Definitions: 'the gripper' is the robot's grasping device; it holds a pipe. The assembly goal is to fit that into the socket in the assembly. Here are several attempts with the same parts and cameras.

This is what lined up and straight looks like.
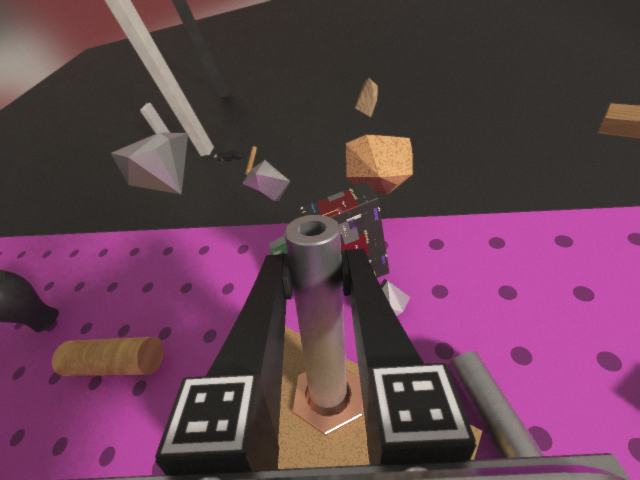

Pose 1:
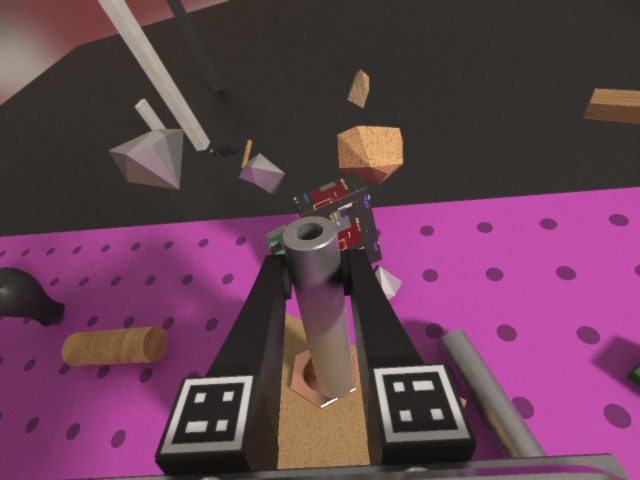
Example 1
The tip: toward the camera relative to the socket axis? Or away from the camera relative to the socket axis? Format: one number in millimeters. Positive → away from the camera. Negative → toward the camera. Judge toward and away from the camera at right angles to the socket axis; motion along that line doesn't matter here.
-9.4

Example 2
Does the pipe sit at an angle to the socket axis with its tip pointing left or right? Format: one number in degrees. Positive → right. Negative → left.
2
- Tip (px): (335, 380)
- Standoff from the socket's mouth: 4.5 mm

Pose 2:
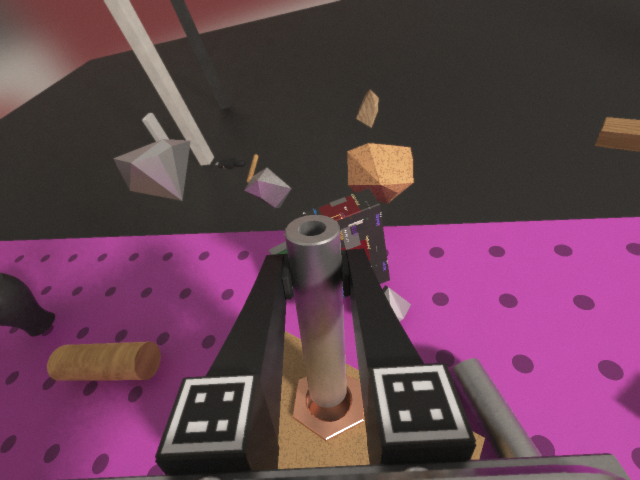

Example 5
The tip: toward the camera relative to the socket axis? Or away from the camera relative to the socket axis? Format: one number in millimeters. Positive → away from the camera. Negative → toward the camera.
2.6

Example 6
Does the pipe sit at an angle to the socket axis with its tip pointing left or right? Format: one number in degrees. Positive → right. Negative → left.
1
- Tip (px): (327, 389)
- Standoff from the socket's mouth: 4.1 mm

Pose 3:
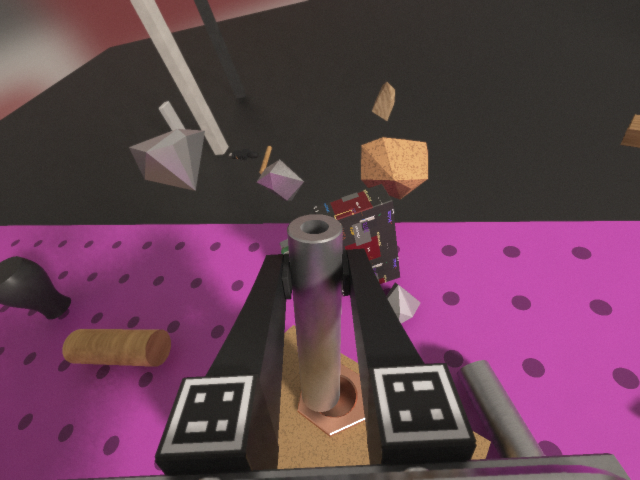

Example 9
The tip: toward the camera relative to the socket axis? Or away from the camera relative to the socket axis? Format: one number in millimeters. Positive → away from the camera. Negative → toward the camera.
-0.8

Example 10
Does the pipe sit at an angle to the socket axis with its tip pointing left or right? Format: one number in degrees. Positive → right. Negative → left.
-1
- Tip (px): (320, 393)
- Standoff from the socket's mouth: 2.9 mm

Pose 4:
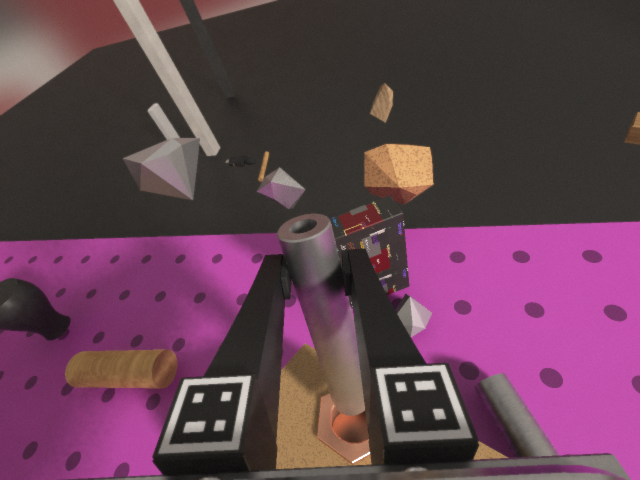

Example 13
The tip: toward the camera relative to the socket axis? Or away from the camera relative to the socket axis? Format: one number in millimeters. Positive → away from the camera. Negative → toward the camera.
5.2

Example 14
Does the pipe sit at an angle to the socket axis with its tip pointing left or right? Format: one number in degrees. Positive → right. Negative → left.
9
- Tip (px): (351, 396)
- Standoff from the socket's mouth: 10.5 mm

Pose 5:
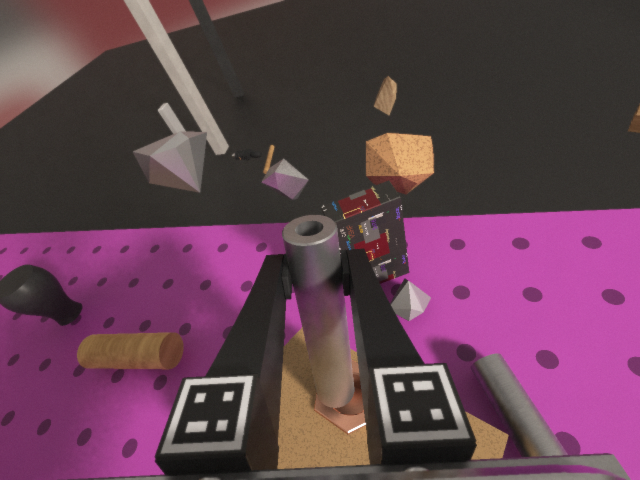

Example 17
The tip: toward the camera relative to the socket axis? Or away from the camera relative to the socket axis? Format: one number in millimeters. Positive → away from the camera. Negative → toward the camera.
-0.1

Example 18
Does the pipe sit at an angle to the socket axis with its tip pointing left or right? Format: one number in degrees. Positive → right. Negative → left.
2
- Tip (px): (335, 389)
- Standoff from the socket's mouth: 3.7 mm

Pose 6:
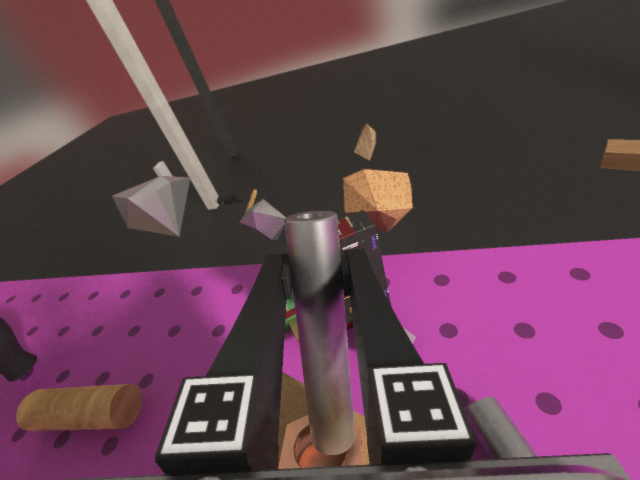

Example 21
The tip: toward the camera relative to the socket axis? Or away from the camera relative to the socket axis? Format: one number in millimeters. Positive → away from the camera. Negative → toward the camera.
1.9
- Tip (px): (333, 435)
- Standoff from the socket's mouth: 3.6 mm

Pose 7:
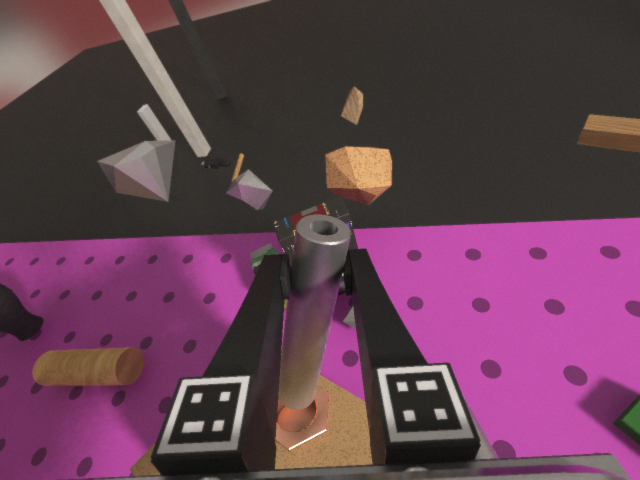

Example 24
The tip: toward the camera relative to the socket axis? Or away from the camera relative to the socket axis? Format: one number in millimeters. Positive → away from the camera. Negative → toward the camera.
0.9

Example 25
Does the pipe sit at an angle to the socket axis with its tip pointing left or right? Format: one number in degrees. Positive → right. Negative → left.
-12
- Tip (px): (296, 391)
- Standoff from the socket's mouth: 13.5 mm
